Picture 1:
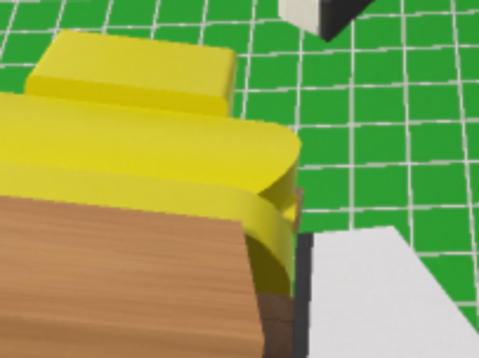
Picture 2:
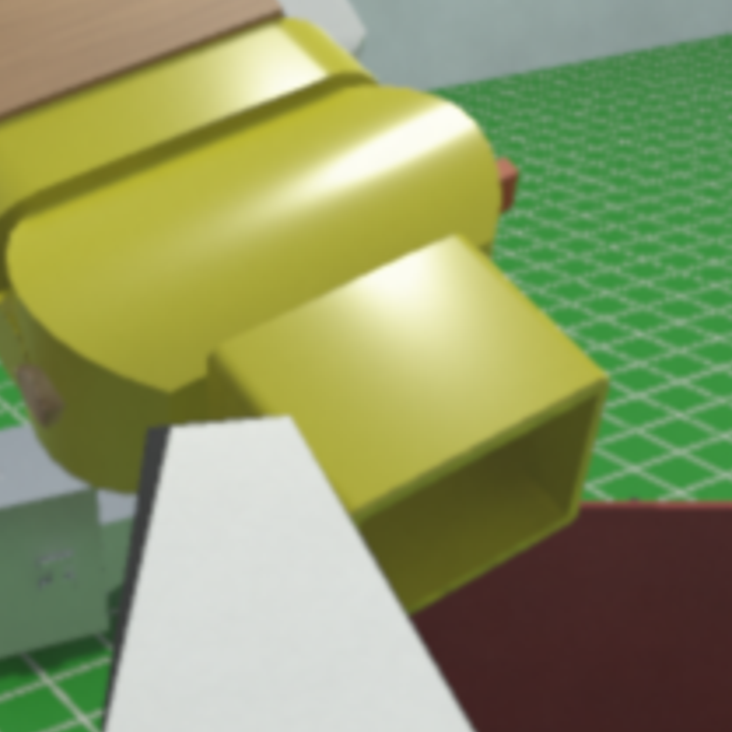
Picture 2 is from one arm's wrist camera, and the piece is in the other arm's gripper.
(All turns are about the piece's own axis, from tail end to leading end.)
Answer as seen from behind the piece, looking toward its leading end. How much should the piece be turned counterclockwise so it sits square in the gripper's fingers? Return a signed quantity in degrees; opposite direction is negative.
+13
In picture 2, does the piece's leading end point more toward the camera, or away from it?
toward
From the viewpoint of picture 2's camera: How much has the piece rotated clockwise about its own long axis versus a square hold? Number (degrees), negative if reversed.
-13
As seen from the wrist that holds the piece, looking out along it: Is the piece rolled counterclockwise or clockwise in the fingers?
clockwise
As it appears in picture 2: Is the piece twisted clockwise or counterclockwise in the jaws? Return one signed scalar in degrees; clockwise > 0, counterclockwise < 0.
-13
